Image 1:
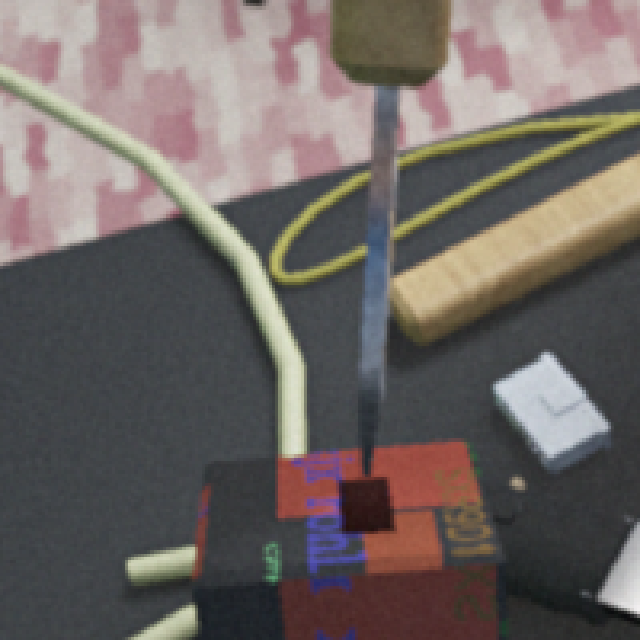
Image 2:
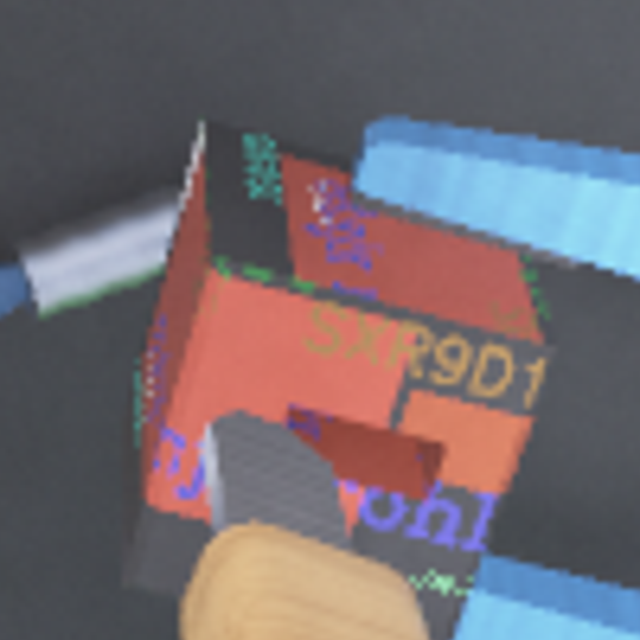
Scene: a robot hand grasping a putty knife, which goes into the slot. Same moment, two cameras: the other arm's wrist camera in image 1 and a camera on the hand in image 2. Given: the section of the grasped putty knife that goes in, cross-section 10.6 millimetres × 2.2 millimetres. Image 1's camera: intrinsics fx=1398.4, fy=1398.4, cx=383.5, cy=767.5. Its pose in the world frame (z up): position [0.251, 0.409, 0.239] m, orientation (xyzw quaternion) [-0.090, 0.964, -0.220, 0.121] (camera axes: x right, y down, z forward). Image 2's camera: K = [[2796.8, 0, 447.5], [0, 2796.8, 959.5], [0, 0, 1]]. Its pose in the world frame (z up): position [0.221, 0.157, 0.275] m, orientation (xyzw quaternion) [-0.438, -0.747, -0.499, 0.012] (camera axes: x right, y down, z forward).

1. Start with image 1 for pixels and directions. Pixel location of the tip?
(367, 468)
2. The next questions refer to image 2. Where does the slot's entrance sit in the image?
(359, 454)
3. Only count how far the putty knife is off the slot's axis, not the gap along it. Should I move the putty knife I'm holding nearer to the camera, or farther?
I should move it farther.
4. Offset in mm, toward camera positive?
4 mm
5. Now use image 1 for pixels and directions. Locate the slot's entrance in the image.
(365, 505)
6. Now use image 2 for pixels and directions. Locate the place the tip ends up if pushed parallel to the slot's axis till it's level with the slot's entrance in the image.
(259, 421)
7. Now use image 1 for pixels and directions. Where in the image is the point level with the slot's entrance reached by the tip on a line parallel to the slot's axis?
(367, 470)
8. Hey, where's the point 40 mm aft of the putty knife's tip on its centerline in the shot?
(389, 71)
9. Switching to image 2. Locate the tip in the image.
(259, 423)
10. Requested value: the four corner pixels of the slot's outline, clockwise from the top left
(289, 404), (448, 444), (428, 502), (271, 463)
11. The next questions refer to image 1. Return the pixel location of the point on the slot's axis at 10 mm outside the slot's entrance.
(359, 414)
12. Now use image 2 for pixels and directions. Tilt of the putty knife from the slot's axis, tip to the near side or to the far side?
Far side
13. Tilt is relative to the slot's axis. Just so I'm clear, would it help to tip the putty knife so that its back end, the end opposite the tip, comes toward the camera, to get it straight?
No
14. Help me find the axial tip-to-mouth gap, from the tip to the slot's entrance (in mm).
0 mm
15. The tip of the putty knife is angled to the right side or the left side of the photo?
It is angled to the left side.
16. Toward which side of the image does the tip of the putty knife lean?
Left
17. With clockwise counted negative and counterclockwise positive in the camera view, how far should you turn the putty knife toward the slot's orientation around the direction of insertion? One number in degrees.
+6°
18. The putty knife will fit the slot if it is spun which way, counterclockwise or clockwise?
counterclockwise
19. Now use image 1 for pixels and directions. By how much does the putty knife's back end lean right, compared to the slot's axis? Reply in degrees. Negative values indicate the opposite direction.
7
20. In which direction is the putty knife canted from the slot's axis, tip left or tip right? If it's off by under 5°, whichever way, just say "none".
Left
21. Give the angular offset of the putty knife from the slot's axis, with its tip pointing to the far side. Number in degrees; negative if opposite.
0
